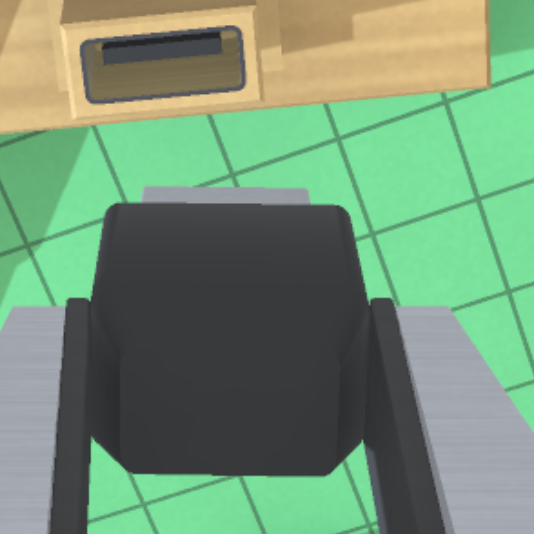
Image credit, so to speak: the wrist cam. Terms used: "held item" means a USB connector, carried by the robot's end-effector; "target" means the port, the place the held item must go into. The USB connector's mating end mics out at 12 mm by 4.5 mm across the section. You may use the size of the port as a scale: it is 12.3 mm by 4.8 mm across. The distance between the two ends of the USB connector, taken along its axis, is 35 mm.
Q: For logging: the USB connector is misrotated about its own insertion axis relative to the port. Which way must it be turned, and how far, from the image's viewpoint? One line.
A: counterclockwise 6.1 degrees

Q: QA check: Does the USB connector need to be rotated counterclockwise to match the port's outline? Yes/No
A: Yes

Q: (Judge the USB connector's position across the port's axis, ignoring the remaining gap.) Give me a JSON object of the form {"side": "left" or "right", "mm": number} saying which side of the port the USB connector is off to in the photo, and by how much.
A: {"side": "right", "mm": 4}

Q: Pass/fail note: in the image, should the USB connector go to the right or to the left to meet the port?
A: To the left

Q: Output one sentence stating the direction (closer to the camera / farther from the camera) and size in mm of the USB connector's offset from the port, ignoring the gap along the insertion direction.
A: The USB connector is 5 mm farther from the camera.

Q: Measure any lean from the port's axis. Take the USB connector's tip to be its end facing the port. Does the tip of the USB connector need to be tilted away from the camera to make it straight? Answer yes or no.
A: no

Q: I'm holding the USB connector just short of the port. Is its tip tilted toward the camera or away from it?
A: Away from the camera.
